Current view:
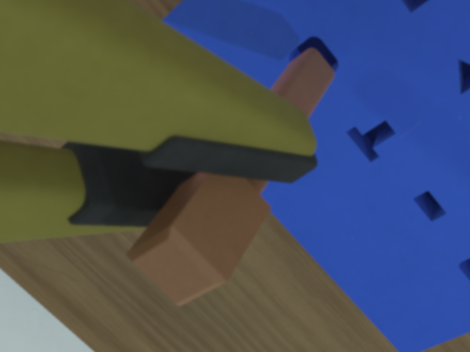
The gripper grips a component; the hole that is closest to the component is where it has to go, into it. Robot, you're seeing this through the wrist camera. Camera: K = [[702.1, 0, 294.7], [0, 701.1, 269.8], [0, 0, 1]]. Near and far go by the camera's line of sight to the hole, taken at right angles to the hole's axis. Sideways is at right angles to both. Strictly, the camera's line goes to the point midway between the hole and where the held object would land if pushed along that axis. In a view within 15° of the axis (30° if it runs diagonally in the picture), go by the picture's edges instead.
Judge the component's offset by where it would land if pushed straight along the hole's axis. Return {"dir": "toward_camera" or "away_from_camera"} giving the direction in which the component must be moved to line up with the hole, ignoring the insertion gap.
{"dir": "away_from_camera"}
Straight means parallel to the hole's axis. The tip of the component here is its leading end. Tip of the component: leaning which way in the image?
Right
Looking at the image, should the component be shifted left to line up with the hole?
Yes
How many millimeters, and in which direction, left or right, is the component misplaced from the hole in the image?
0.6 mm, right
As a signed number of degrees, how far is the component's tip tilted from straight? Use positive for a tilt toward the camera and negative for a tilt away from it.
+5°
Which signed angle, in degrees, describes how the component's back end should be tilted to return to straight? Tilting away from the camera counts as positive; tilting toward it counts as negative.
-5°
